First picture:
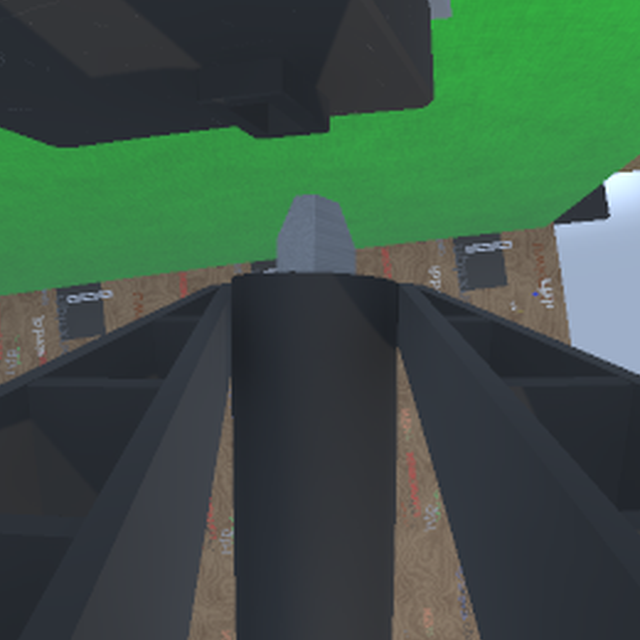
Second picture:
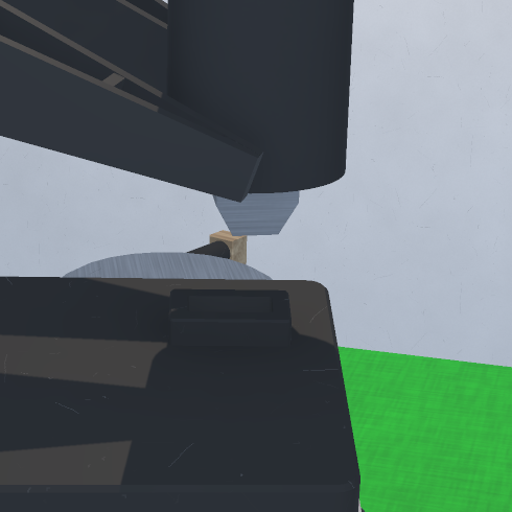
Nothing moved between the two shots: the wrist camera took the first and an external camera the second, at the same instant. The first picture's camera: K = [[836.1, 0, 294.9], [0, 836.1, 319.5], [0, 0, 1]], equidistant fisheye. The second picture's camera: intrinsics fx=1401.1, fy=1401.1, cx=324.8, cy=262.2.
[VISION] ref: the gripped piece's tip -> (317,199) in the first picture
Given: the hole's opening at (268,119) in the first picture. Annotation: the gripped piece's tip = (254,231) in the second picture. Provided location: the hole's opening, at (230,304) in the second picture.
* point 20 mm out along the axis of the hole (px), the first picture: (268,252)
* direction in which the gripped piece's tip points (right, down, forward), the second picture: [-0.05, 0.90, 0.42]

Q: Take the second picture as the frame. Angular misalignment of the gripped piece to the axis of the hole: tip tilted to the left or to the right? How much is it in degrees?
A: 0°

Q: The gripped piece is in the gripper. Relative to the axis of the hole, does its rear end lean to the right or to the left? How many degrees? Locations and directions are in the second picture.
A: 0°
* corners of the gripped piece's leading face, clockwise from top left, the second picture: (230,228), (275,227), (278,234), (232,236)

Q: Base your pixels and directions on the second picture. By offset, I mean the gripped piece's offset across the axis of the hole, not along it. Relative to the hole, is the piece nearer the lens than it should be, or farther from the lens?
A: Farther
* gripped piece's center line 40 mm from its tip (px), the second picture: (260,20)
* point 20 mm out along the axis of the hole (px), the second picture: (232,204)

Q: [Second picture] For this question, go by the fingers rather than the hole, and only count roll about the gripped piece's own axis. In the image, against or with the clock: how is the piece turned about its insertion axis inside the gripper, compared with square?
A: against the clock

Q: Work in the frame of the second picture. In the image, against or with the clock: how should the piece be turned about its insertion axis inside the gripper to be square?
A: with the clock
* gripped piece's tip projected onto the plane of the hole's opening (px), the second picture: (252,289)
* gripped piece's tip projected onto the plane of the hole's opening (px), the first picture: (316,122)

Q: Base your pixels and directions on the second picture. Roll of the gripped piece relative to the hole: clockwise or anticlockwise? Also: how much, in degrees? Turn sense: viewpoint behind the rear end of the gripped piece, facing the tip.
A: anticlockwise, 7°

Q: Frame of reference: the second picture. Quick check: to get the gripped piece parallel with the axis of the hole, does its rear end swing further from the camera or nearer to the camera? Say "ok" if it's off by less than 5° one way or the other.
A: ok

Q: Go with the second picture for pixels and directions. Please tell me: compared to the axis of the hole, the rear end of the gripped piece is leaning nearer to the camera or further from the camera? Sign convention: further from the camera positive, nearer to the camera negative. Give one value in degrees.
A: 0
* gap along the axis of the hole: 12 mm
